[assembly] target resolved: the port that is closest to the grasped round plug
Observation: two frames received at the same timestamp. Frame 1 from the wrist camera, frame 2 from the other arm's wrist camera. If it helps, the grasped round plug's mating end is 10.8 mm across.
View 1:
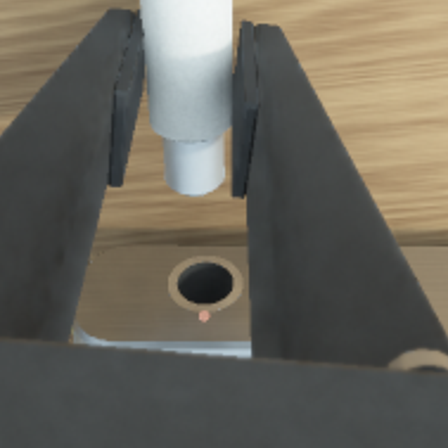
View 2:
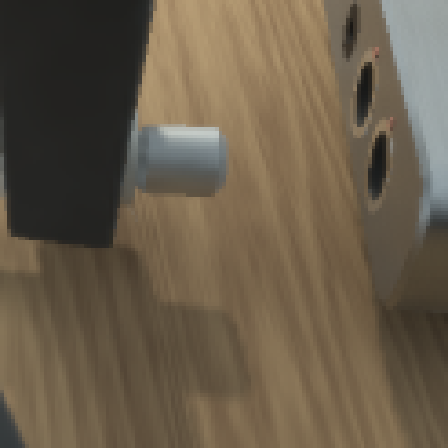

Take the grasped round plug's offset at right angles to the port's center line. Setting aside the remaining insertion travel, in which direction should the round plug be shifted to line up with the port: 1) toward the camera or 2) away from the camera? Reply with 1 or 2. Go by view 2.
2

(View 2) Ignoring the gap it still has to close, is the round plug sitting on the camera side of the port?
Yes

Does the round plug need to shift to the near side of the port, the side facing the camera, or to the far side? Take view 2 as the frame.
far

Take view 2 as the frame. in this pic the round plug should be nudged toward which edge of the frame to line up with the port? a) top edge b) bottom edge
a

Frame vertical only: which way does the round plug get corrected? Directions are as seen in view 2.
Toward the top
